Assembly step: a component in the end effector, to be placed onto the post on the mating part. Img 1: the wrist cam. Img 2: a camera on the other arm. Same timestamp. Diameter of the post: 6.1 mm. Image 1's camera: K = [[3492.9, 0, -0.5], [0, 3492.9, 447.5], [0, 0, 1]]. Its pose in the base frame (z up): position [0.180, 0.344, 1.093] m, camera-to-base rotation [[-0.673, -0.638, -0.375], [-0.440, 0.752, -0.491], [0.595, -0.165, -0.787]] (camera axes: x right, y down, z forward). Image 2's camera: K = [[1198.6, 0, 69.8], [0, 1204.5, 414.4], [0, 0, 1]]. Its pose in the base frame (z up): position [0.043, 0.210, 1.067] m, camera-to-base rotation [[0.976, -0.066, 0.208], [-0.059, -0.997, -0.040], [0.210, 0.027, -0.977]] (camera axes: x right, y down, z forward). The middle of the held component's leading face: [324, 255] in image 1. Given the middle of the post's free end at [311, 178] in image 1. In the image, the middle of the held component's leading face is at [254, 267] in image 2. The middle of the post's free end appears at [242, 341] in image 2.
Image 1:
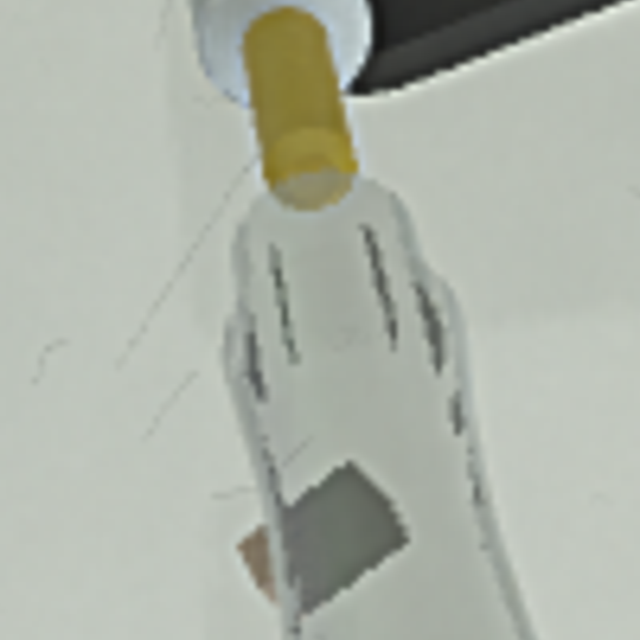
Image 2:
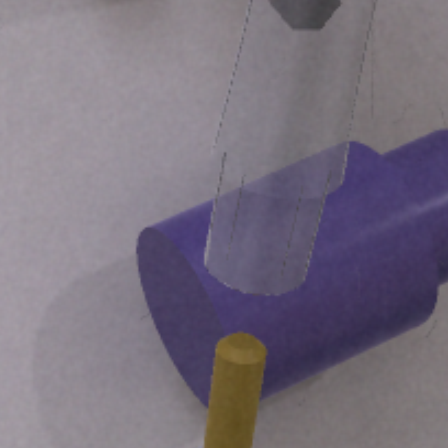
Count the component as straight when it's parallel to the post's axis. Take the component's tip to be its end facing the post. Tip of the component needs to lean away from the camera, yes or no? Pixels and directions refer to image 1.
No
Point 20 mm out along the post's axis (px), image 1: [344, 339]
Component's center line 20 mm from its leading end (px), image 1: [357, 409]
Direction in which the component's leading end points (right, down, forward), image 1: [-0.01, -0.49, 0.87]
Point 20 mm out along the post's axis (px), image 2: [263, 189]
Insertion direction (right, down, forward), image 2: [-0.03, 0.79, 0.61]
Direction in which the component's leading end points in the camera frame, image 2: [-0.09, 0.77, 0.63]
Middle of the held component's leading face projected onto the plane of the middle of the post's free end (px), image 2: [243, 340]
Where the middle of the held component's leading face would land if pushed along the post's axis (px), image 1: [309, 177]
